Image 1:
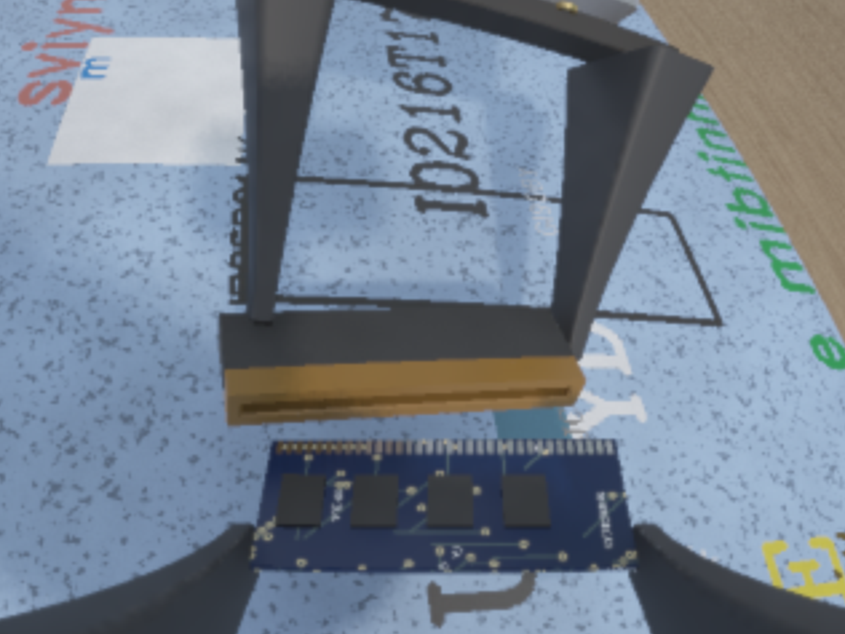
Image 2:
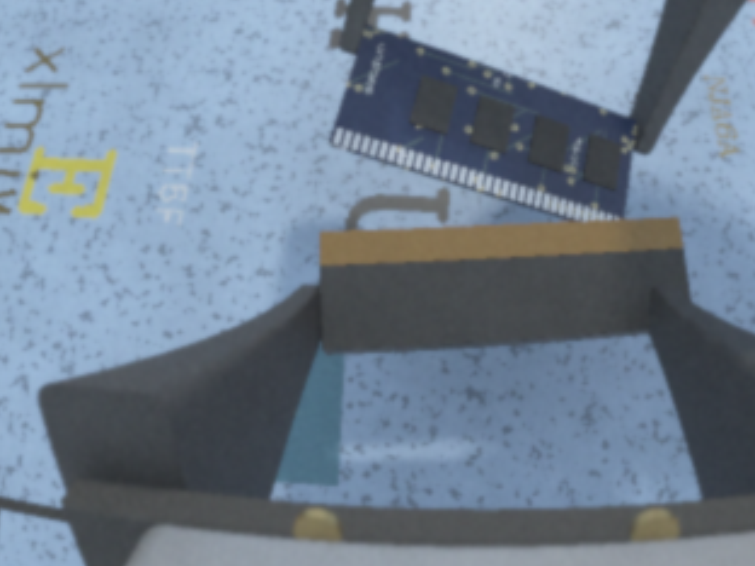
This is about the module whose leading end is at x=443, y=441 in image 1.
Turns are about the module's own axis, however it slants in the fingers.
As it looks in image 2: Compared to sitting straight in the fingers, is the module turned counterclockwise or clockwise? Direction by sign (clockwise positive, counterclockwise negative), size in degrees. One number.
0.0
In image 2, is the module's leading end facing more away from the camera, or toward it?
Toward
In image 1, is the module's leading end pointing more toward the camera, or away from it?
Away
